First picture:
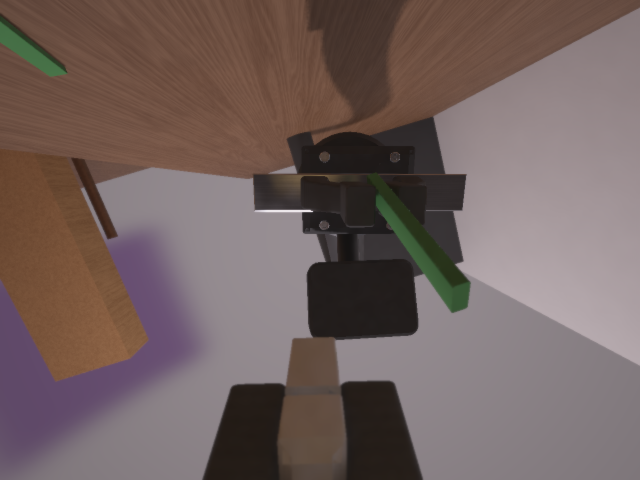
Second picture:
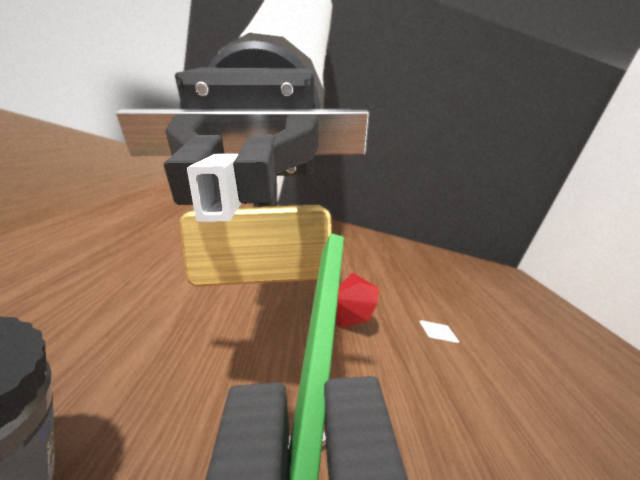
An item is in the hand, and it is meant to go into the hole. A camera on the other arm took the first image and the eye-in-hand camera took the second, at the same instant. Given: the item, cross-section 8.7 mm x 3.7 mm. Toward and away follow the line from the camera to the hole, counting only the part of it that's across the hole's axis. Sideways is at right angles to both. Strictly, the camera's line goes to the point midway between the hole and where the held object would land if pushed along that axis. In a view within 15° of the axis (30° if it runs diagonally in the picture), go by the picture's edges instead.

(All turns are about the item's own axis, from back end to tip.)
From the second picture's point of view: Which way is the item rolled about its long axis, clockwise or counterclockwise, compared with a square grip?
clockwise
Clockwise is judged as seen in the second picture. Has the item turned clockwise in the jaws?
yes
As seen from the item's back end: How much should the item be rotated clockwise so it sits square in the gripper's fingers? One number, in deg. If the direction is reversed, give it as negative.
-14
